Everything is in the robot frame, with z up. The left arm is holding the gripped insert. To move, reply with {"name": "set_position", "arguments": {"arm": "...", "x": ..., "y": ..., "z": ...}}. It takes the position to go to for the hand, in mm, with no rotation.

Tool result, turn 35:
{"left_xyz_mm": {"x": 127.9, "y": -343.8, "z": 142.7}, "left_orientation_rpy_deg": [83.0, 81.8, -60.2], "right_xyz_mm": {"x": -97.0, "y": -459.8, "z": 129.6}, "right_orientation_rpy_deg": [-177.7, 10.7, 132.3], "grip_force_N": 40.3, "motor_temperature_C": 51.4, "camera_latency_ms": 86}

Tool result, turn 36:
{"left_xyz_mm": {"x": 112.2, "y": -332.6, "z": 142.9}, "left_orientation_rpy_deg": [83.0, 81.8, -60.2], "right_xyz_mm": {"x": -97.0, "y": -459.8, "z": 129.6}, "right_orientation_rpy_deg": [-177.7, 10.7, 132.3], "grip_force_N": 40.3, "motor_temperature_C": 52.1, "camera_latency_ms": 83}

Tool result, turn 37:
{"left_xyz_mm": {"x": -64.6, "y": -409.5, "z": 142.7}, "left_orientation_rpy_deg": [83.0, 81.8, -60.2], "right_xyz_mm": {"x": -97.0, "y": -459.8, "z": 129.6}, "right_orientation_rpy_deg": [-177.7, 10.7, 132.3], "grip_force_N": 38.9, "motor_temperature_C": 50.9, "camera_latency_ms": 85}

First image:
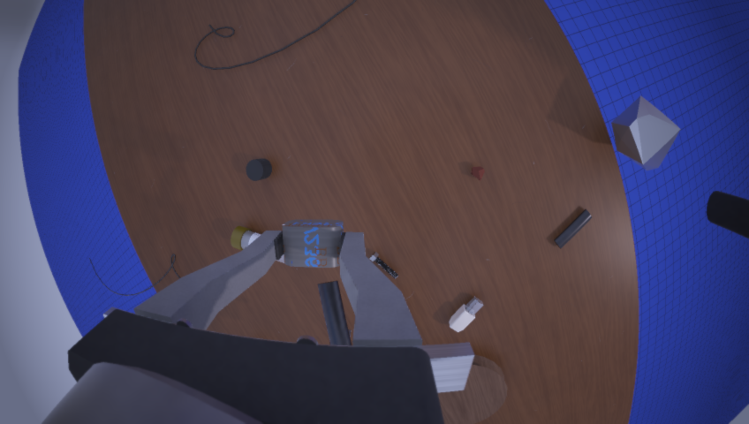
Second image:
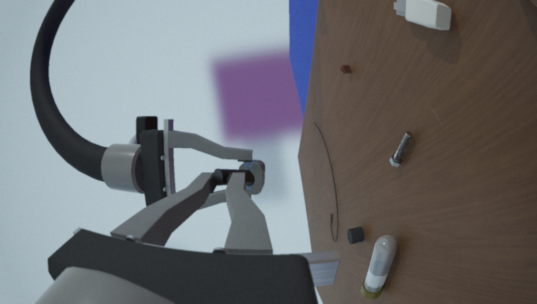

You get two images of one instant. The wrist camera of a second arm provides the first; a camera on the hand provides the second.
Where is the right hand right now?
{"x": -97.0, "y": -459.8, "z": 129.6}
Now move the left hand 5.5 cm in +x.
{"name": "set_position", "arguments": {"arm": "left", "x": -9.6, "y": -409.5, "z": 142.7}}
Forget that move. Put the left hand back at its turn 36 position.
{"name": "set_position", "arguments": {"arm": "left", "x": 112.2, "y": -332.6, "z": 142.9}}
